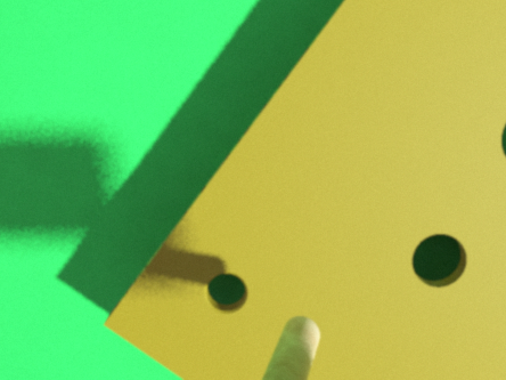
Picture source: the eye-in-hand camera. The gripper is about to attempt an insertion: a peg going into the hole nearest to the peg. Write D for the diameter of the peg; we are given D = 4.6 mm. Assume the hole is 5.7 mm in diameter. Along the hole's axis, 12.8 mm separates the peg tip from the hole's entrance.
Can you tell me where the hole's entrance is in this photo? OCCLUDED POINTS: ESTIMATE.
(226, 292)
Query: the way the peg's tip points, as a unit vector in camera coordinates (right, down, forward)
[0.24, -0.11, 0.97]
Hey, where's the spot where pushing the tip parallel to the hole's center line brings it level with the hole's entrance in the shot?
(293, 291)
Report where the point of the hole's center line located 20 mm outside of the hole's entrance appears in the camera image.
(220, 365)
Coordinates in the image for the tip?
(301, 333)
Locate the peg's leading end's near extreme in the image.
(300, 315)
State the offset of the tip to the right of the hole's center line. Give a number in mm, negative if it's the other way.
9.7
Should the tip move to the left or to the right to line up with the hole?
Left
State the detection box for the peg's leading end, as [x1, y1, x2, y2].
[283, 316, 319, 351]
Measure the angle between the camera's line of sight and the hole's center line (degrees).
23
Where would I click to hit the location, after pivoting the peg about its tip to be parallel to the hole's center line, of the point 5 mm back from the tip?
(305, 353)
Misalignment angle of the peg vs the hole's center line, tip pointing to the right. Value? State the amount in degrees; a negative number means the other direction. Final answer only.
15
